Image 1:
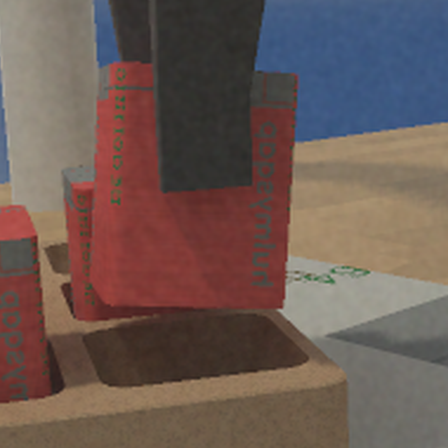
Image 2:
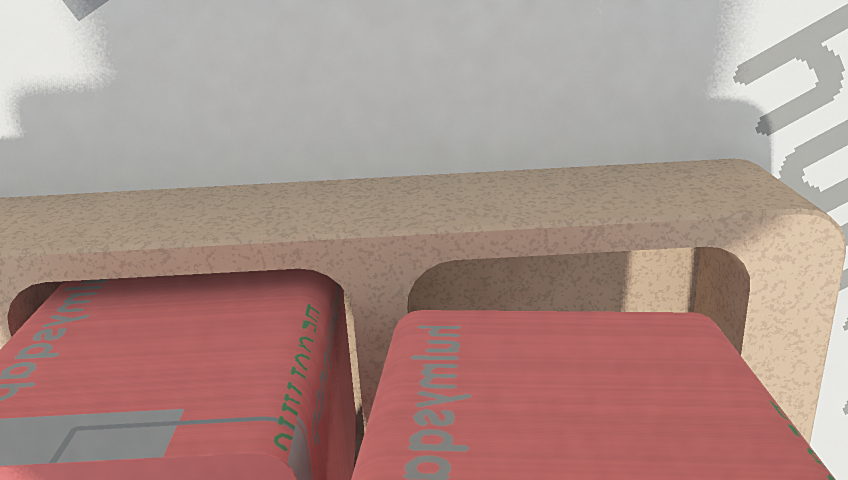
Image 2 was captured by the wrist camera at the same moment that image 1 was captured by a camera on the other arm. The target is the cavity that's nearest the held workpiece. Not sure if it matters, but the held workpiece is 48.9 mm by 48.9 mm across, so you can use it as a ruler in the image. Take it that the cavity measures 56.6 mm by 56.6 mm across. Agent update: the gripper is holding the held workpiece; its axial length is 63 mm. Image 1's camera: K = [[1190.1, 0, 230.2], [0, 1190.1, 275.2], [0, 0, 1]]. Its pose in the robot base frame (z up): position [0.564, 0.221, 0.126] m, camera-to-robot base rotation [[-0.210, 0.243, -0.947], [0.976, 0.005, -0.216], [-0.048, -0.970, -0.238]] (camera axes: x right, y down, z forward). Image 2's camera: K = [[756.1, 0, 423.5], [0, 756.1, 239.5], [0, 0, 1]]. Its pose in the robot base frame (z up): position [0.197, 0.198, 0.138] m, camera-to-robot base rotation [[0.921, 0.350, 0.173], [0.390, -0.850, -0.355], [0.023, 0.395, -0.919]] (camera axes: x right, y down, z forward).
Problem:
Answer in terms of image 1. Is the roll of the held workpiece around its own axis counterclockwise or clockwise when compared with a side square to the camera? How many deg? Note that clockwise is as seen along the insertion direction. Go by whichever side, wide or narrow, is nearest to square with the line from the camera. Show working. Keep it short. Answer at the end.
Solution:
Across its leading end, its midline runs from [96, 292] to [266, 296]
Square to the camera, that would run from [96, 289] to [268, 298]
So it's rolled about 10° counterclockwise
Final answer: Counterclockwise, 10°
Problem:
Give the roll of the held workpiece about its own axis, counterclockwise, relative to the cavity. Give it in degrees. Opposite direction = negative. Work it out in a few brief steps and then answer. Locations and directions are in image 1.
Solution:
Across its leading end, its midline runs from [96, 292] to [266, 296]
Matched to the cavity, that would run from [96, 292] to [265, 296]
So it's rolled about 1° clockwise
Final answer: -1
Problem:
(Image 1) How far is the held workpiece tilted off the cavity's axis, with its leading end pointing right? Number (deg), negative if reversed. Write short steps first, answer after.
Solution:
Leading end at [182, 294]
20 mm back along its center line: [186, 223]
If it were straight, that would be at [178, 225]
The difference has a component of 7.8 px right
At about 3.56 px/mm, that's 7.8 / 3.56 = 2.2 mm
Its rear end leans asin(2.2 / 20) = 6° that way, so its leading end points left
Final answer: -6
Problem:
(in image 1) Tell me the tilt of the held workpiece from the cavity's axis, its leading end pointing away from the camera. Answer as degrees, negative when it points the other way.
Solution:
-7
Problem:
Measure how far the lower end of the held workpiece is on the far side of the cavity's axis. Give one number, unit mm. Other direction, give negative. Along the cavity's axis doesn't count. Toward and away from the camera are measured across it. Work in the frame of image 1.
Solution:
+6.5
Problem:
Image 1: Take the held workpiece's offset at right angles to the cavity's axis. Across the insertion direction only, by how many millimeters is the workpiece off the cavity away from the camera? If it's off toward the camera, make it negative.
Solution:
+6.5 mm
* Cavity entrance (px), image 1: [190, 347]
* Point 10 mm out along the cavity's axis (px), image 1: [188, 312]
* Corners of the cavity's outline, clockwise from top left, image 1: [78, 331], [261, 311], [317, 364], [104, 390]
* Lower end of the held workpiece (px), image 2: [551, 455]
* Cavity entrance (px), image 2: [574, 400]
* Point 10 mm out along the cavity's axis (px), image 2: [587, 436]
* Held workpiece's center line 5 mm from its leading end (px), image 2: [553, 473]
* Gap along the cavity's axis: 13.8 mm
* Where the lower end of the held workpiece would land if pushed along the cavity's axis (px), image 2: [537, 403]
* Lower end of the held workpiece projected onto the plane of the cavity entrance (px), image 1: [185, 340]
